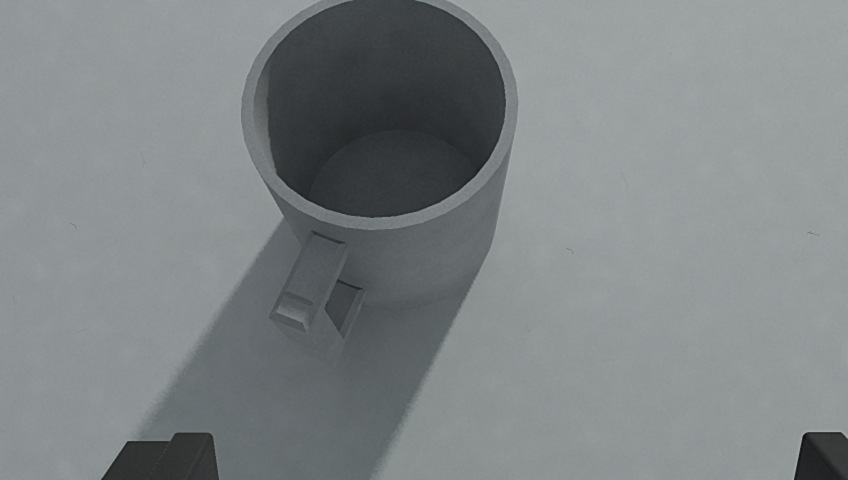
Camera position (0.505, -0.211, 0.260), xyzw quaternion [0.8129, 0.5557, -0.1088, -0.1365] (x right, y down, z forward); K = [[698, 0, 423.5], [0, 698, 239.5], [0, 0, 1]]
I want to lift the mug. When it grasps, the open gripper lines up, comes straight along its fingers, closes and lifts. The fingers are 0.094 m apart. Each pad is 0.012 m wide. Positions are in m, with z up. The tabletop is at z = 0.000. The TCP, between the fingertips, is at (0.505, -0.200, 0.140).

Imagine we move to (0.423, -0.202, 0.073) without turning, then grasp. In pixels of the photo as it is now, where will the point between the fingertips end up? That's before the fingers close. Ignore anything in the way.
(367, 202)

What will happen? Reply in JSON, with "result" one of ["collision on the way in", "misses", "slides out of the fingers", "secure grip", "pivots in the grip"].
{"result": "secure grip"}
